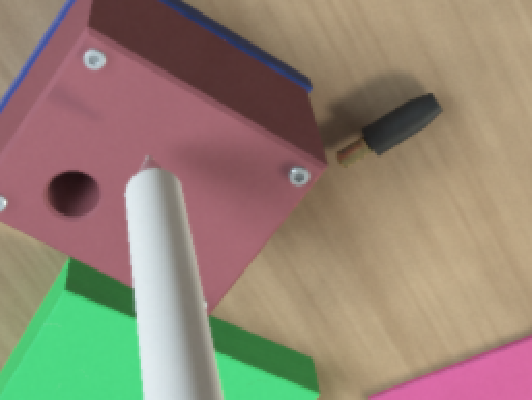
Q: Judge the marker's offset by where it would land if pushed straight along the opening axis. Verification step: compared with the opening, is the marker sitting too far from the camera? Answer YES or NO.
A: NO
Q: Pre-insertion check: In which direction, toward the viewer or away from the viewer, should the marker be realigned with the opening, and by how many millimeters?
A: Away from the viewer, 16.3 mm
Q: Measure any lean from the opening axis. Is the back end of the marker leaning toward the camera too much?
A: Yes
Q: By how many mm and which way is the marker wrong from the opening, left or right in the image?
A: 17.0 mm right
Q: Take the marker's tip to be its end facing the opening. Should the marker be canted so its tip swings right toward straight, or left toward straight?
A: Right
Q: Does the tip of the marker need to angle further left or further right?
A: Further right
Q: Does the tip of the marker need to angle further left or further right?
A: Further right
